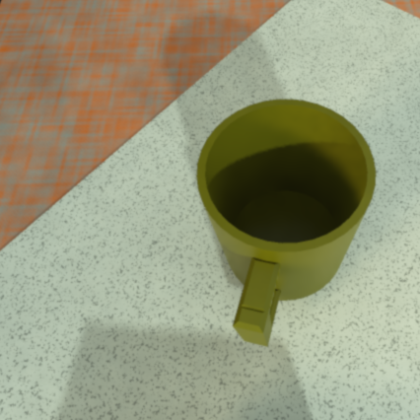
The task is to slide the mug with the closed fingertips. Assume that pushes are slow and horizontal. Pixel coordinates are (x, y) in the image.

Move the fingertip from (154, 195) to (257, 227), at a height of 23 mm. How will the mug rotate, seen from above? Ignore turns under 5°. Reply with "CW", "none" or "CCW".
none
